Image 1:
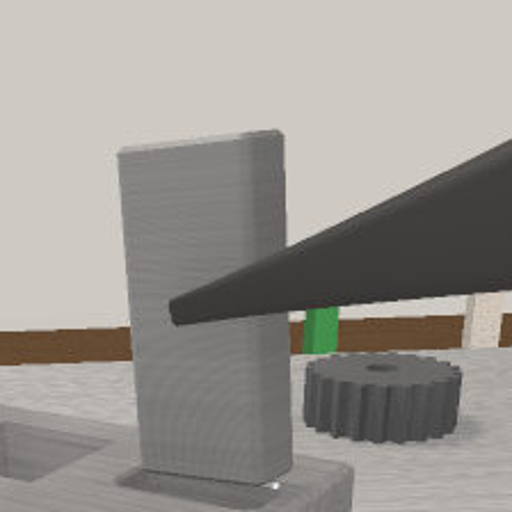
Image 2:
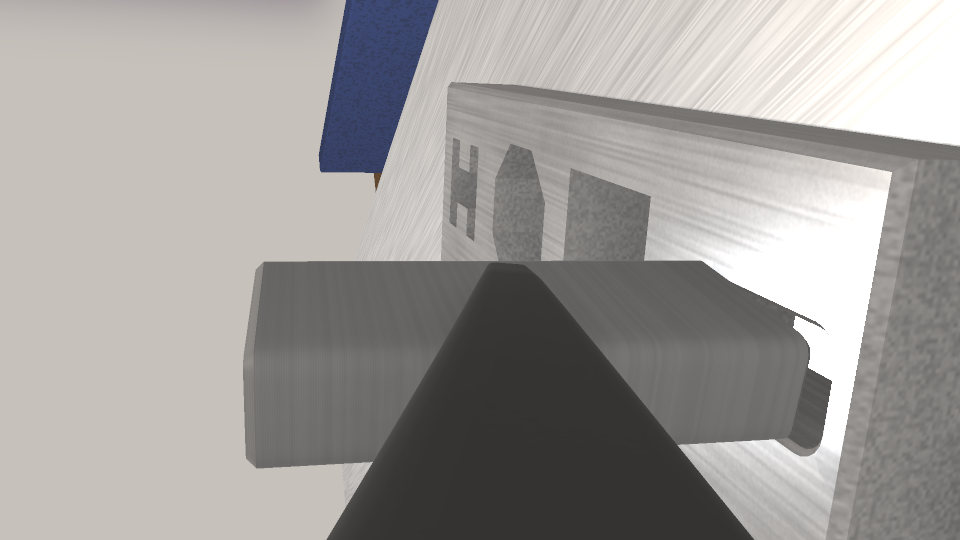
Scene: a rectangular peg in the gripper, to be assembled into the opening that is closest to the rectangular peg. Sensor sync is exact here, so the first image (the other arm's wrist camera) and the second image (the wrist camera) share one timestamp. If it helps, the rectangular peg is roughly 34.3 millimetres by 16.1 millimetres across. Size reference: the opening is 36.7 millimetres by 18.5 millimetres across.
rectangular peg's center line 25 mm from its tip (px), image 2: (590, 345)
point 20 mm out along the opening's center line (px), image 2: (632, 361)
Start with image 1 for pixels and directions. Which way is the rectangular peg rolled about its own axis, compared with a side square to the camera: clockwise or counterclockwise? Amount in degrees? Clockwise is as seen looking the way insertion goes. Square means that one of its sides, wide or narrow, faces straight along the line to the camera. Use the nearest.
34° clockwise
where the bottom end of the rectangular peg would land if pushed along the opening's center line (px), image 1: (215, 482)
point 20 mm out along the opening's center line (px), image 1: (199, 401)
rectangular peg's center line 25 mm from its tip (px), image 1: (209, 365)
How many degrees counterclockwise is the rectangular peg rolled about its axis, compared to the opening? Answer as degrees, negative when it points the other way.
-5
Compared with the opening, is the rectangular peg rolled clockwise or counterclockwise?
clockwise
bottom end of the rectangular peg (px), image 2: (743, 341)
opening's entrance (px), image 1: (197, 484)
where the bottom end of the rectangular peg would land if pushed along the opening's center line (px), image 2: (758, 340)
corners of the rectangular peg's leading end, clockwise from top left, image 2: (703, 264), (813, 345), (792, 434), (690, 337)
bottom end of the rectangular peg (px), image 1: (215, 471)
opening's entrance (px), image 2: (744, 353)
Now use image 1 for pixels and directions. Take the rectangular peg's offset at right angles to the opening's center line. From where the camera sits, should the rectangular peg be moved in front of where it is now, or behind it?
in front
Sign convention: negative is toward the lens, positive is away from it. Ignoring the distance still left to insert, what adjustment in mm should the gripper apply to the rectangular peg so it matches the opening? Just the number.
-2
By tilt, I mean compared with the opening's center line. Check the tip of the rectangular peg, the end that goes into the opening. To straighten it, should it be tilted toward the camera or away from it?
Away from it
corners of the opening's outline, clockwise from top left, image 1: (110, 482), (150, 461), (286, 486), (251, 511)
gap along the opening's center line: 3 mm
